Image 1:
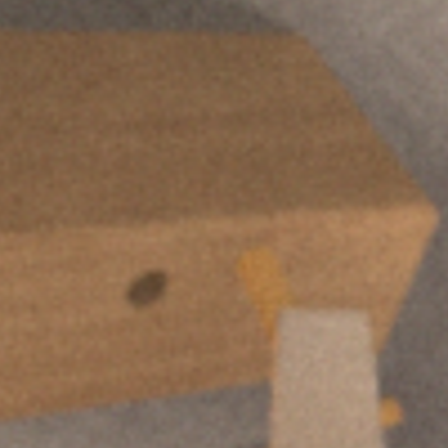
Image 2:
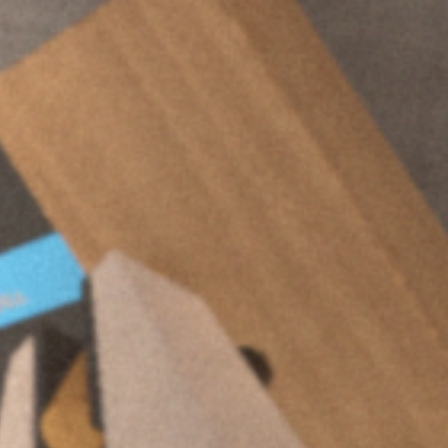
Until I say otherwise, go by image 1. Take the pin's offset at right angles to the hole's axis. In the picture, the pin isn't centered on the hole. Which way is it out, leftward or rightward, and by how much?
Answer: Rightward, 12 mm
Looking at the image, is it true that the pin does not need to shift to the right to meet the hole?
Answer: Yes
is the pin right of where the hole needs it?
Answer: yes
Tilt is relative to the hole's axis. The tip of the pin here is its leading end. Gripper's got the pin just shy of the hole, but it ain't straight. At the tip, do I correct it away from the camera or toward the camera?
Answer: Away
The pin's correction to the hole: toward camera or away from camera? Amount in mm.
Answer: Toward camera, 4 mm.
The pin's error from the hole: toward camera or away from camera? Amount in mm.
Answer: Away from camera, 4 mm.
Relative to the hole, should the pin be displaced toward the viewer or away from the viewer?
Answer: Toward the viewer
